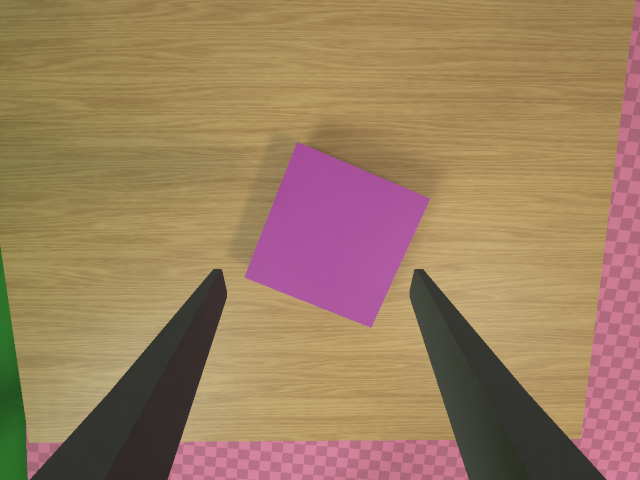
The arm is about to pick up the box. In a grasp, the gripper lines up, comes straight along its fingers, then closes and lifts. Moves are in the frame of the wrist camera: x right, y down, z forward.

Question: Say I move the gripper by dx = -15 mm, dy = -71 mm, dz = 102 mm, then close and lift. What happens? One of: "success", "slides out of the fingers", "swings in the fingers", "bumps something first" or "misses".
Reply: bumps something first

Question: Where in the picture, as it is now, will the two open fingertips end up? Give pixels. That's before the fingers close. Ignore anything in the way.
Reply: (250, 166) and (348, 166)
